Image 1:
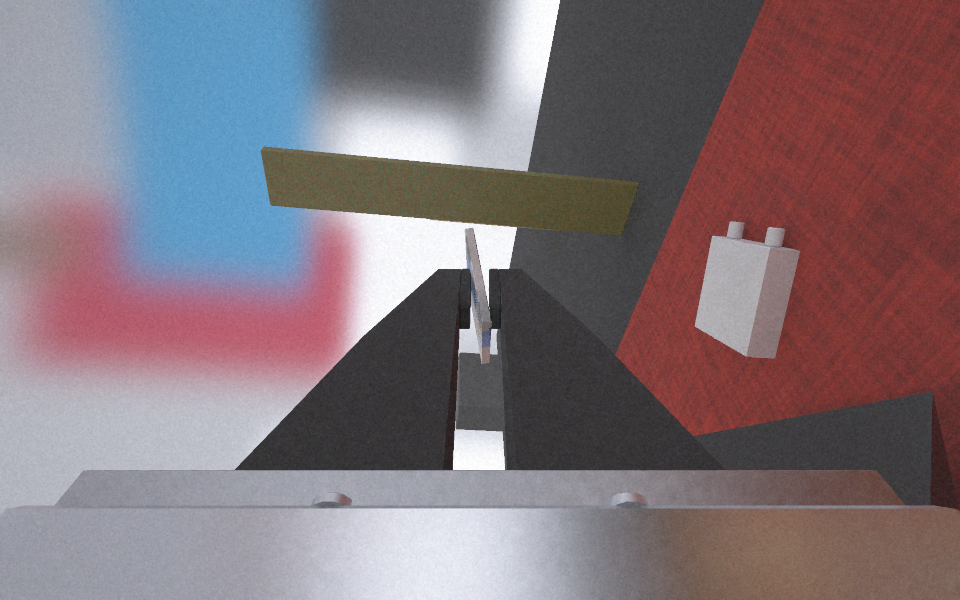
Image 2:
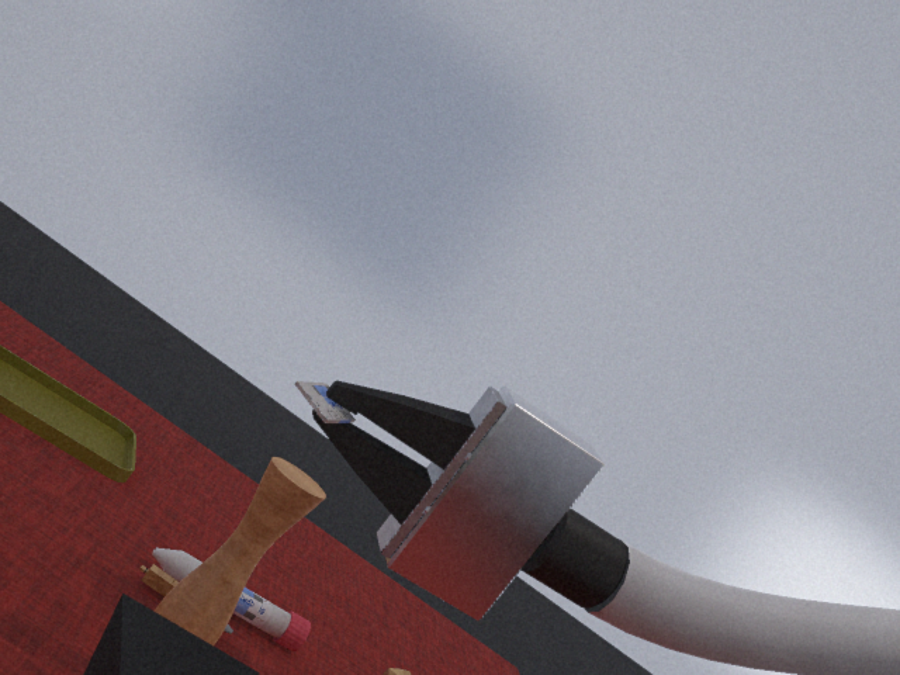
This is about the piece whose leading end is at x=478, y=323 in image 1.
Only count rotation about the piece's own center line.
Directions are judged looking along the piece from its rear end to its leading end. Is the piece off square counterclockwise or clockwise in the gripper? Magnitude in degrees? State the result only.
Counterclockwise, 9.8°

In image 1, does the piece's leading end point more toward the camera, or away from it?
Away

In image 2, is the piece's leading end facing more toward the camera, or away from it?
Toward
